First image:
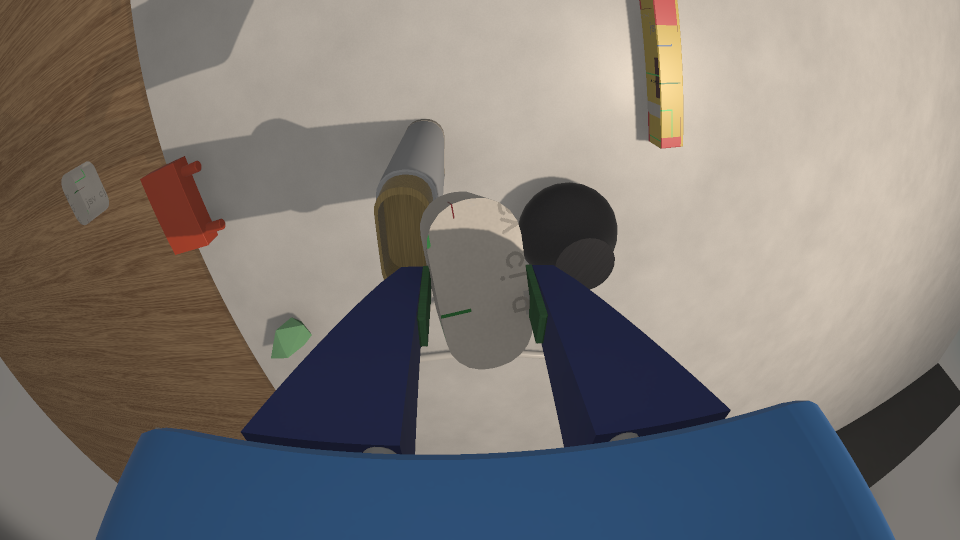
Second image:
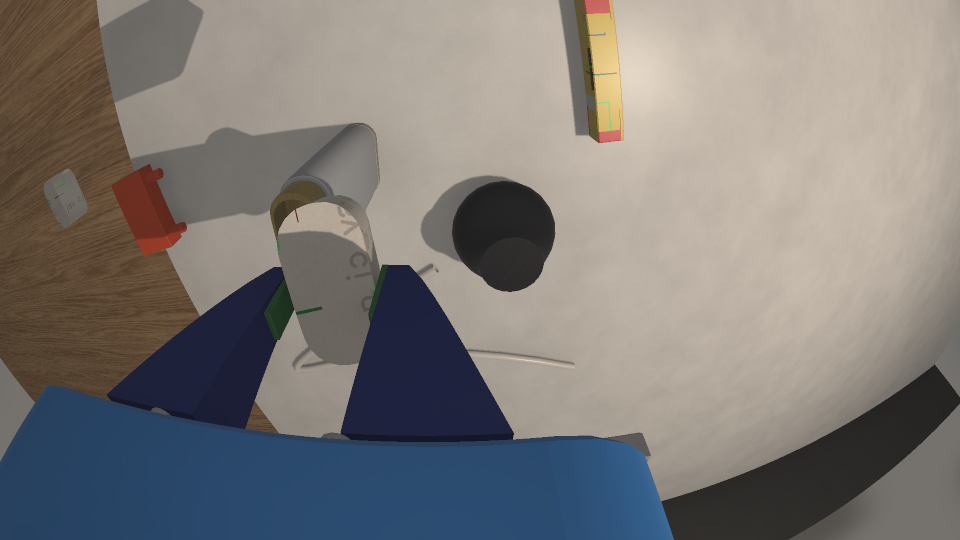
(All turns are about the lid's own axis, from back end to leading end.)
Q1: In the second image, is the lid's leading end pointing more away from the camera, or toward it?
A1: away
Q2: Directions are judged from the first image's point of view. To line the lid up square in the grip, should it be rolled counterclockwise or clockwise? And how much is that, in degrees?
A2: 10° clockwise
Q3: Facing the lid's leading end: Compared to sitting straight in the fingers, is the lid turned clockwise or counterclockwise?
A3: clockwise
